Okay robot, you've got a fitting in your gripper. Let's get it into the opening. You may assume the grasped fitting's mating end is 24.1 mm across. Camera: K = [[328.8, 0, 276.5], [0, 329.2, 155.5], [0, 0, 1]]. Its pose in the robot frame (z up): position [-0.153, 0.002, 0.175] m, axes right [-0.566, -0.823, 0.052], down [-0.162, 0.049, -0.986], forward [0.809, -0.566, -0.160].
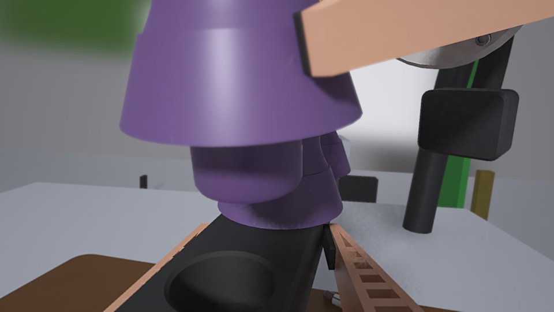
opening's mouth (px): [223, 279]
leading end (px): [249, 179]
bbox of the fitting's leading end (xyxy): [198, 162, 299, 203]
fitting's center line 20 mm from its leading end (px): [243, 91]
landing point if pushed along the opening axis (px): [250, 276]
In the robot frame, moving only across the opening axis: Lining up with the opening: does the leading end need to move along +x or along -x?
+x
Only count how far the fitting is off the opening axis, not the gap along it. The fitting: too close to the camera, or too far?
Too far
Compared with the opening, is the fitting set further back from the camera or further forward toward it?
Further back
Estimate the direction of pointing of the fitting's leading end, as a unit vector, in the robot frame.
[0.10, -0.17, -0.98]
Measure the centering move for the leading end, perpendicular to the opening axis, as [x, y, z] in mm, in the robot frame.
[2.3, 6.0, -0.4]
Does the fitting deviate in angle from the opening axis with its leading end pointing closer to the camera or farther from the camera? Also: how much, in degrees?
5.7° farther
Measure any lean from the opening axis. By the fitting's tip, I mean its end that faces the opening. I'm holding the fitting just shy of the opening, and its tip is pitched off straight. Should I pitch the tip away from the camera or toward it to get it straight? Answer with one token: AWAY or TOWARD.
TOWARD
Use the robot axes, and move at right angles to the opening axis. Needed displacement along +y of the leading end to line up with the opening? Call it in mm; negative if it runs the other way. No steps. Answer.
+6
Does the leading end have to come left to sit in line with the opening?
yes
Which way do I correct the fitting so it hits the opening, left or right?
left
